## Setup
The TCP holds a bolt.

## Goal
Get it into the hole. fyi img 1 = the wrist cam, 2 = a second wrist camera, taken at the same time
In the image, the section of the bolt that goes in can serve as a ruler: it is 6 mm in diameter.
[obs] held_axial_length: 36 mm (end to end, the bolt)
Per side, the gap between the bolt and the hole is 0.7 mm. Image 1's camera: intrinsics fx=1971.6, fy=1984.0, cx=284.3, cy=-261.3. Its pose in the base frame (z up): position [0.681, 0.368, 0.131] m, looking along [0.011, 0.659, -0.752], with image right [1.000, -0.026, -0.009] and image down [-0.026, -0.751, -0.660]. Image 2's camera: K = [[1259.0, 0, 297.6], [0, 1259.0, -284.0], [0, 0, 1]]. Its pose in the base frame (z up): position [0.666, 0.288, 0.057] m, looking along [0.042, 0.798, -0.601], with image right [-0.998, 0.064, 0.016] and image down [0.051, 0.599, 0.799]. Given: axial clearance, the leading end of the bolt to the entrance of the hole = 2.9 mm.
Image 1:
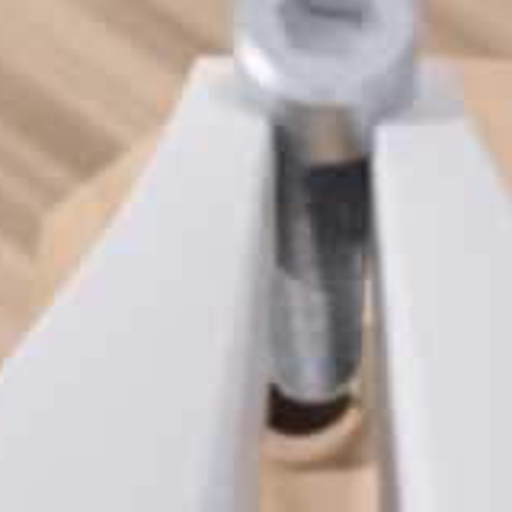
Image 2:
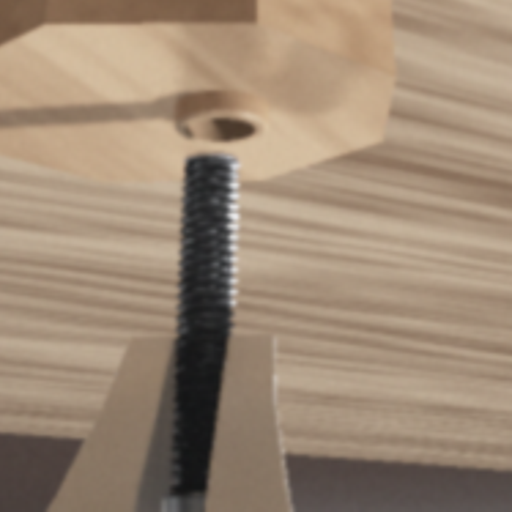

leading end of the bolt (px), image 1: (313, 357)
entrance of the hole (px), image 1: (298, 378)
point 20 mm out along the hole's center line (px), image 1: (296, 226)
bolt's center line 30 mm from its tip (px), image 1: (325, 82)
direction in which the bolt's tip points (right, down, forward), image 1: [-0.01, 0.69, 0.73]
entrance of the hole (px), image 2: (221, 130)
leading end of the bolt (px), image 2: (211, 158)
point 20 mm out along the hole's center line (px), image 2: (216, 339)
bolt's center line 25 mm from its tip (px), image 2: (200, 435)
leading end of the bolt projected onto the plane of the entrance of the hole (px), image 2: (212, 130)
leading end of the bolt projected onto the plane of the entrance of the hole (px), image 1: (313, 377)

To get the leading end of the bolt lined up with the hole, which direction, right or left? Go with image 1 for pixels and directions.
left

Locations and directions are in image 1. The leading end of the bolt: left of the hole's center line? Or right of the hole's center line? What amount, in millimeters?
right, 0.9 mm

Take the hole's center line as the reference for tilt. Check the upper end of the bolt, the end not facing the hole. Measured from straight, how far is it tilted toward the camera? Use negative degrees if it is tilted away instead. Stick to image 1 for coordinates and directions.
-2°

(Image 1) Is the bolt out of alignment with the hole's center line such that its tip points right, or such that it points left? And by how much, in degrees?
left, 1 degree
